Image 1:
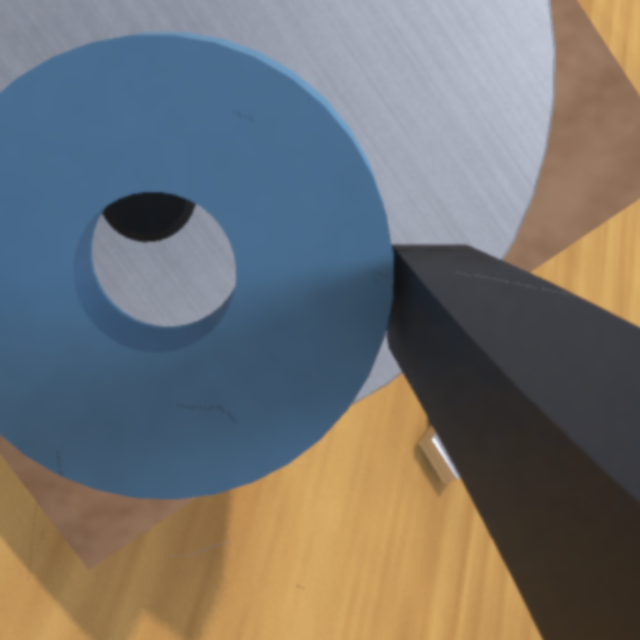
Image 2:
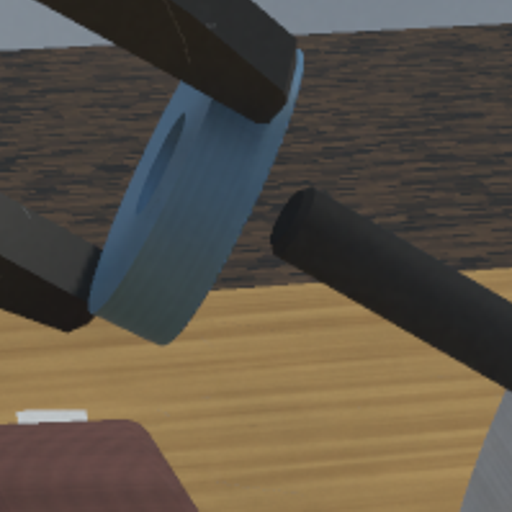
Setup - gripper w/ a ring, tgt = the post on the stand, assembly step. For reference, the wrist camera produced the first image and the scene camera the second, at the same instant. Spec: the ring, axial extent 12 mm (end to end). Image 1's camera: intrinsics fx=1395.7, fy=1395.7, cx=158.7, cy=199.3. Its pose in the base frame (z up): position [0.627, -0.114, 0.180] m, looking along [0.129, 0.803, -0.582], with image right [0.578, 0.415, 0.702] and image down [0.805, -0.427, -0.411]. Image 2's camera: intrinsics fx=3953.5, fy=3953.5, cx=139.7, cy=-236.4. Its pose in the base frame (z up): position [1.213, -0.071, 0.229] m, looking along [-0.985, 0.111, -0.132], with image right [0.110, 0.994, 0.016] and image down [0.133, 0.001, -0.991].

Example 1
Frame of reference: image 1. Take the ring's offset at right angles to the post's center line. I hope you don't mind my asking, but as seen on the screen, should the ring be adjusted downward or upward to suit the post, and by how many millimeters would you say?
Upward, 4.7 mm

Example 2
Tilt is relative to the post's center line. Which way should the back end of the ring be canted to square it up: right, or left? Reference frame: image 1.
It should be canted right.

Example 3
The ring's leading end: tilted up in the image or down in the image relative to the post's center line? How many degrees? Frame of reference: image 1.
Down, 1°
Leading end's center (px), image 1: (166, 252)
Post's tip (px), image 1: (147, 195)
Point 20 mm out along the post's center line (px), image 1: (145, 225)
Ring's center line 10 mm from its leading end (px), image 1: (155, 269)
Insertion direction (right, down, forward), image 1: [0.00, -0.16, 0.99]
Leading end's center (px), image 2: (231, 197)
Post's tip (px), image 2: (286, 217)
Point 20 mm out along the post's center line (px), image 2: (172, 151)
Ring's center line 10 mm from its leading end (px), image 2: (170, 168)
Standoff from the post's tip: 10.0 mm
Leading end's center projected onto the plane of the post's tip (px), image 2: (288, 230)
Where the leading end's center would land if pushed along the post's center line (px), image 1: (166, 235)
